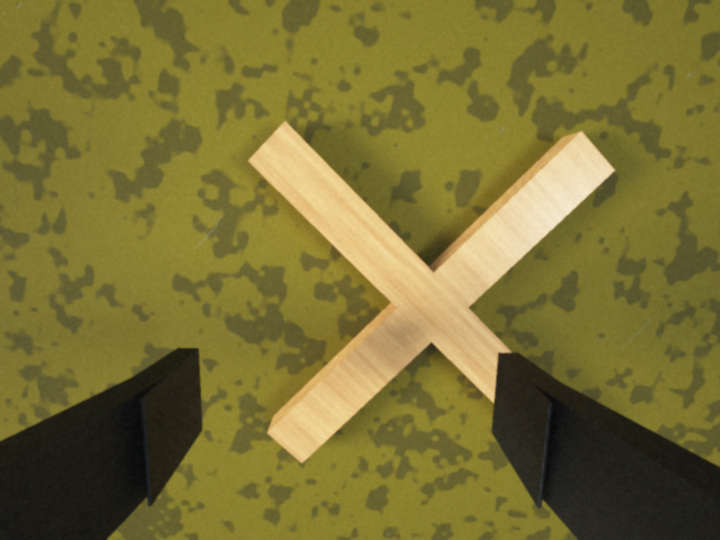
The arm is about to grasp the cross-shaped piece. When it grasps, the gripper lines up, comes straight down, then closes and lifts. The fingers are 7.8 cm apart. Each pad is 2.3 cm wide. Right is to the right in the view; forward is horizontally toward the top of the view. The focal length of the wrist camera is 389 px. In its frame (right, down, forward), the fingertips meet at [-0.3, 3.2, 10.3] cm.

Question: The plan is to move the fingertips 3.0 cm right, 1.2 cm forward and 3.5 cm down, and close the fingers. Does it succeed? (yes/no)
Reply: yes

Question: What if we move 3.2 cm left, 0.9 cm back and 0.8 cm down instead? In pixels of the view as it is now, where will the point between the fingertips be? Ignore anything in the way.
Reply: [239, 408]

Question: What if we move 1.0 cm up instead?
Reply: [348, 411]

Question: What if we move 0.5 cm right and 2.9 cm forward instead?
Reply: [368, 282]

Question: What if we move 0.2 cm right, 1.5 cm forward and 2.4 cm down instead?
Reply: [356, 313]

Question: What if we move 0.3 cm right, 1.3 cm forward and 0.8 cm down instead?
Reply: [358, 335]
